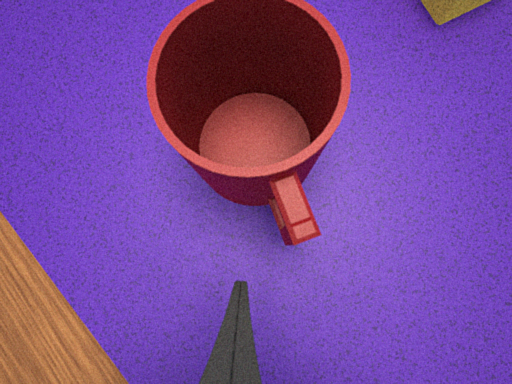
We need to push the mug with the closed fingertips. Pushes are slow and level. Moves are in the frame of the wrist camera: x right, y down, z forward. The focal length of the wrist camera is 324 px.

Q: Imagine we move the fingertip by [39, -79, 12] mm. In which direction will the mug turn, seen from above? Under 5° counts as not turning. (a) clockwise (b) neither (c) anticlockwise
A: c

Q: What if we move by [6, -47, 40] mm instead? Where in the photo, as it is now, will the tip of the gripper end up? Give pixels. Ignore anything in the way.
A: [255, 180]

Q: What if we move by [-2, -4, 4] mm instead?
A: [236, 273]
